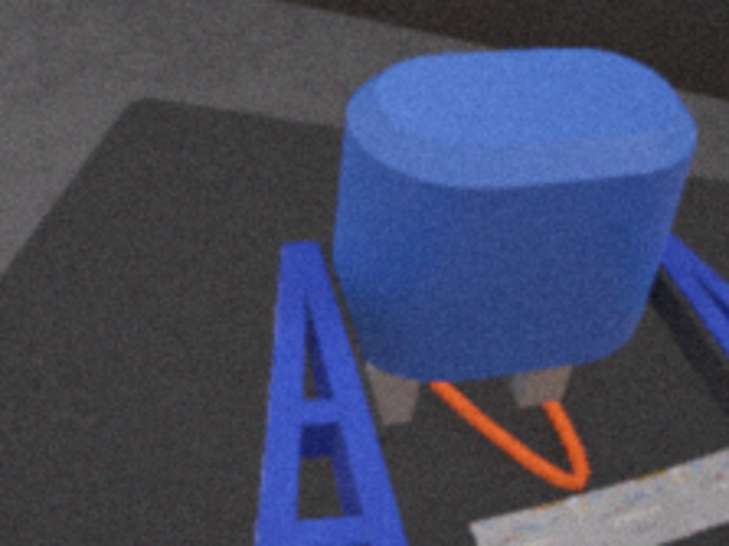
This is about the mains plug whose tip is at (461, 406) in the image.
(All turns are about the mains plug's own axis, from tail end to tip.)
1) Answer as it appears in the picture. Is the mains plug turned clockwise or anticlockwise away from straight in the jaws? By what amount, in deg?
0.1° anticlockwise
